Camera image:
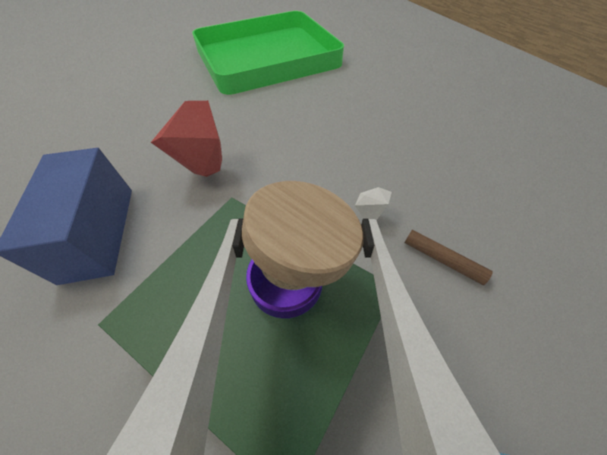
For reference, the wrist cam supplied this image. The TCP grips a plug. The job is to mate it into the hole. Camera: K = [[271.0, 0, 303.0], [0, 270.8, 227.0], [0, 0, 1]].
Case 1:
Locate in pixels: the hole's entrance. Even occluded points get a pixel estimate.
[284, 272]
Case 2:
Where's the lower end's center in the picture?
[290, 262]
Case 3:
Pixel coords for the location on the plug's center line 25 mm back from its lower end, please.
[304, 226]
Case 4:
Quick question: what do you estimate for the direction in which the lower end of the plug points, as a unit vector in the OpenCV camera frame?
[-0.26, 0.66, 0.71]
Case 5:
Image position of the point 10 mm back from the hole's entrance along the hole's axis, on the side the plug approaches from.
[283, 263]
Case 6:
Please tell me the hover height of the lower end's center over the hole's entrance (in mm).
11.8 mm
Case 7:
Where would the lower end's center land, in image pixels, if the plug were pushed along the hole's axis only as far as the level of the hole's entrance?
[291, 273]
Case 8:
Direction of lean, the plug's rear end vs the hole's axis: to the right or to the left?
right
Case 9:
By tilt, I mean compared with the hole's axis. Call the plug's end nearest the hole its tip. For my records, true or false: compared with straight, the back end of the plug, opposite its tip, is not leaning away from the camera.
False
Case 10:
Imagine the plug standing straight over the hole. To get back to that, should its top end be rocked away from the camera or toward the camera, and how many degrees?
Toward the camera, 6 degrees.
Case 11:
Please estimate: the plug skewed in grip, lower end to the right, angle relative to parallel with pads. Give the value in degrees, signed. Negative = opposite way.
-15
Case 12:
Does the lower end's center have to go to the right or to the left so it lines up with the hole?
left
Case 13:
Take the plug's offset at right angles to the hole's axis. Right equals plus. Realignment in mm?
-3.1 mm
